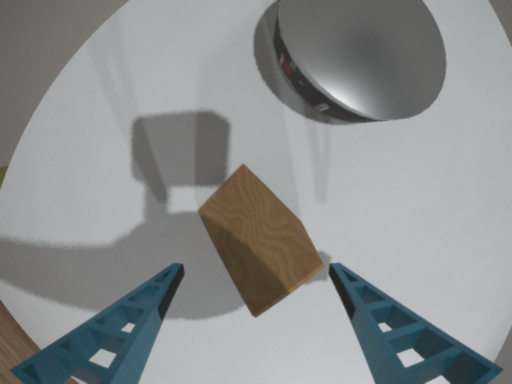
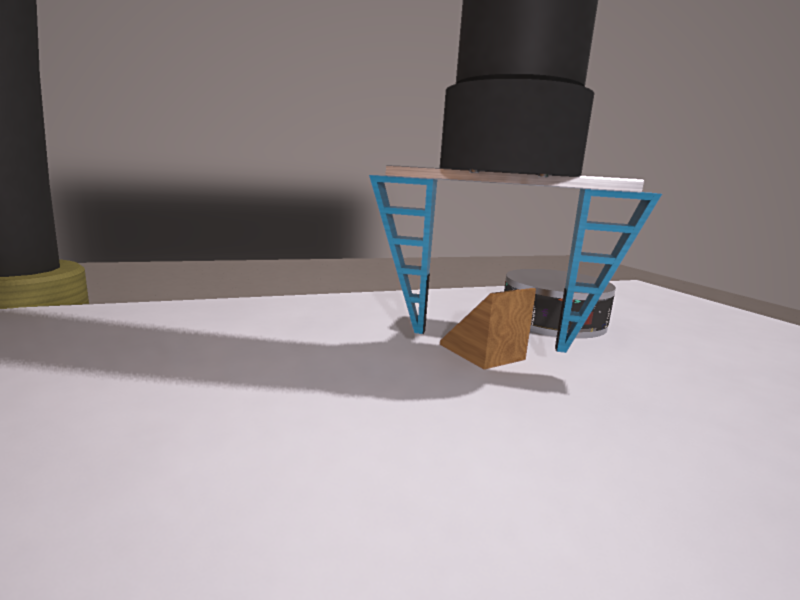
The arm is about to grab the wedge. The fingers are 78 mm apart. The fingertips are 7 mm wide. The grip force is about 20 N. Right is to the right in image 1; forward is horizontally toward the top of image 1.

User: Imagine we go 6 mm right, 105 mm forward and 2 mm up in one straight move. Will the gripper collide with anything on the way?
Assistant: Yes
